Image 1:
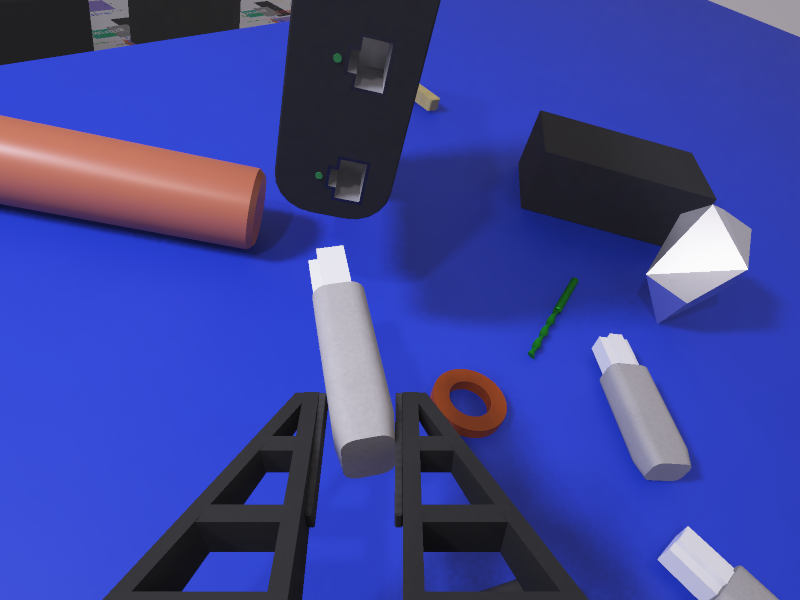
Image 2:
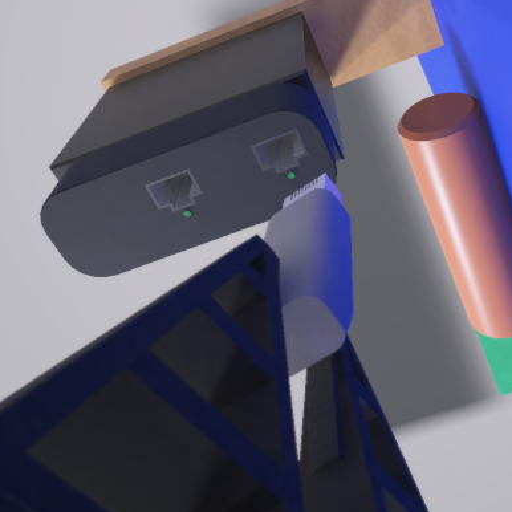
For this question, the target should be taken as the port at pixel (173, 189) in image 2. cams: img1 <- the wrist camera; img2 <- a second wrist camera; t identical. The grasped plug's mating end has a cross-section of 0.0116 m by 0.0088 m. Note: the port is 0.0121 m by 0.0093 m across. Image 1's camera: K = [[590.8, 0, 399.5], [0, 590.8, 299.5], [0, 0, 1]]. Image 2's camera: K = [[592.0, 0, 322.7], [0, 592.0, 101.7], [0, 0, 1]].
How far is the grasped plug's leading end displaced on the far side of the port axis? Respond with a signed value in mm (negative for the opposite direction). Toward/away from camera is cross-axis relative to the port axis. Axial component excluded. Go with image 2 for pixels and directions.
-20.1
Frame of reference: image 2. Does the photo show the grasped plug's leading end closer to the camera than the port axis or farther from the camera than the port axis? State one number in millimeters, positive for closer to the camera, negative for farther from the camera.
20.1
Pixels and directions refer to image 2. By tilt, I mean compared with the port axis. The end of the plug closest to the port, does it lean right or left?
It leans right.
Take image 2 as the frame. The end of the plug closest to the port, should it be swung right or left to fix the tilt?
It should be swung left.
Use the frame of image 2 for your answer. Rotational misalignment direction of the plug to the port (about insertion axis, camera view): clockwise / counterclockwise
counterclockwise
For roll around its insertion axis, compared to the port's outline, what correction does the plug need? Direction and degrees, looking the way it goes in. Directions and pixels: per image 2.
Clockwise 13°
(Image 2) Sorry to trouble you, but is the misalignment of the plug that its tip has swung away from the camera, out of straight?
Yes
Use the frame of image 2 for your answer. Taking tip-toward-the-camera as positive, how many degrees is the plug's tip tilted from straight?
-10 degrees
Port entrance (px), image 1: [373, 66]
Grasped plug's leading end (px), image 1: [331, 264]
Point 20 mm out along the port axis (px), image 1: [370, 102]
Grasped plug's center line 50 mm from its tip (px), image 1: [364, 435]
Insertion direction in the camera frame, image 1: [0.00, -0.68, 0.74]
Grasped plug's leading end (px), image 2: [313, 196]
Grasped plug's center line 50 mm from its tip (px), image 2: [296, 318]
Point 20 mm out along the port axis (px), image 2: [159, 232]
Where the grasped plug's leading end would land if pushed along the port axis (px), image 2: [309, 144]
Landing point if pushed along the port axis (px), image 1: [339, 205]
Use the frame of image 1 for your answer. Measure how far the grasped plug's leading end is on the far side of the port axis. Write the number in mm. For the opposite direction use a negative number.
40.2
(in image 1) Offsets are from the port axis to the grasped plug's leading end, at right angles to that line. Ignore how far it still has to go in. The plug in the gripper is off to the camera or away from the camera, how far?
Away from the camera, 40.2 mm.
